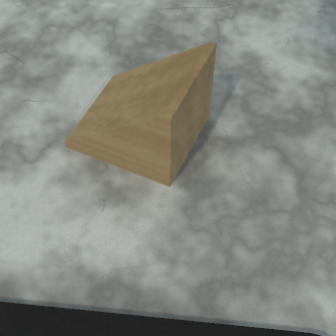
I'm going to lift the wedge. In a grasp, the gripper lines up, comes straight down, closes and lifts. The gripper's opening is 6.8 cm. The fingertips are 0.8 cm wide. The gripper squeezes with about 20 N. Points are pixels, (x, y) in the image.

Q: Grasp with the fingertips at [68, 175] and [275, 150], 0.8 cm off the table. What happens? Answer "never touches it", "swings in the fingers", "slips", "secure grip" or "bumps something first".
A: slips
